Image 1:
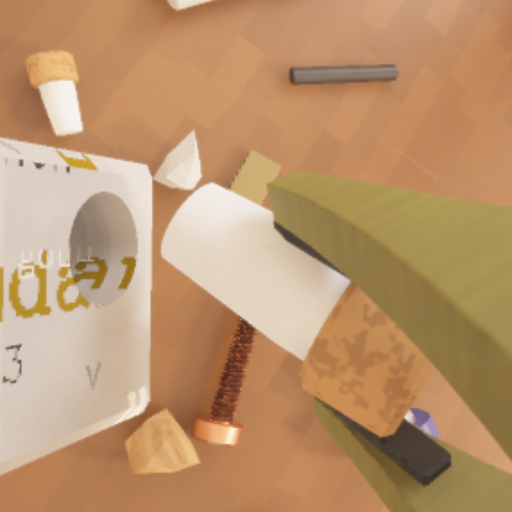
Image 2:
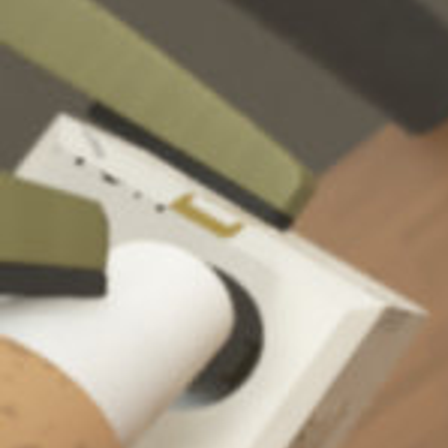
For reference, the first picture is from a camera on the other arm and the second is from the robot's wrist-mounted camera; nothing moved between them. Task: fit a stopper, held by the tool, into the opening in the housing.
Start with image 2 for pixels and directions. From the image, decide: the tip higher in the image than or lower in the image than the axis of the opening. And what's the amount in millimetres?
Higher, 3 mm
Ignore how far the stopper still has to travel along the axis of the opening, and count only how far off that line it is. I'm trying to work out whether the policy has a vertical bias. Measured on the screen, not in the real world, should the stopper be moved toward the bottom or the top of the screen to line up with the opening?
Bottom
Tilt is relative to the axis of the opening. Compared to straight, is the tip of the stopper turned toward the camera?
Yes
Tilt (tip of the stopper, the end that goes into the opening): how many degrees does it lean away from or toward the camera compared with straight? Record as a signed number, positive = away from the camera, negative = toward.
-13°
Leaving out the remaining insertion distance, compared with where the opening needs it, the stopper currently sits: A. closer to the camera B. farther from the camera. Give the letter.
A
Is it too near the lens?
Yes
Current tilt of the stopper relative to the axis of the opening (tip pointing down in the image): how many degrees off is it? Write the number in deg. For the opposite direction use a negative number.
-28
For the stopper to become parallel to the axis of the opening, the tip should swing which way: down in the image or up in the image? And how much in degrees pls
Down, 28°
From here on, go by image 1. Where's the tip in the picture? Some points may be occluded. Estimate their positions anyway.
(191, 221)
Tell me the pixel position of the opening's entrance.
(105, 248)
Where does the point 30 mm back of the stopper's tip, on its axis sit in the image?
(406, 354)
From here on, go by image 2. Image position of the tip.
(164, 302)
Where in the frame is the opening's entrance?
(178, 335)
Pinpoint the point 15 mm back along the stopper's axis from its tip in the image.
(44, 392)
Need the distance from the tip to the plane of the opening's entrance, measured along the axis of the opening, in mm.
11 mm
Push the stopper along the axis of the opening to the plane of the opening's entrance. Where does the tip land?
(205, 306)
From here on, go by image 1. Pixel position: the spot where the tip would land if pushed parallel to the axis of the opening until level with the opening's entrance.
(108, 221)
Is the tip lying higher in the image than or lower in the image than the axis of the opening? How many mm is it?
Higher, 3 mm
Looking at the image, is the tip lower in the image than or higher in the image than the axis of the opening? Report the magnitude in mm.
Higher, 3 mm
